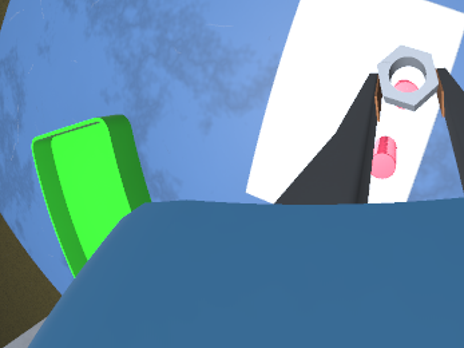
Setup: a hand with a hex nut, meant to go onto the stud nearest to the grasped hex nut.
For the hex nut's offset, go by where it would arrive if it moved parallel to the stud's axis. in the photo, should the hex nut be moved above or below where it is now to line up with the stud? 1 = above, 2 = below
2

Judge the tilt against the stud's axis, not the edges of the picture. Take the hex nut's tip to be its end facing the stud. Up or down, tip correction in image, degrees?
Up 18°

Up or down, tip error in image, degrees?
Down 18°
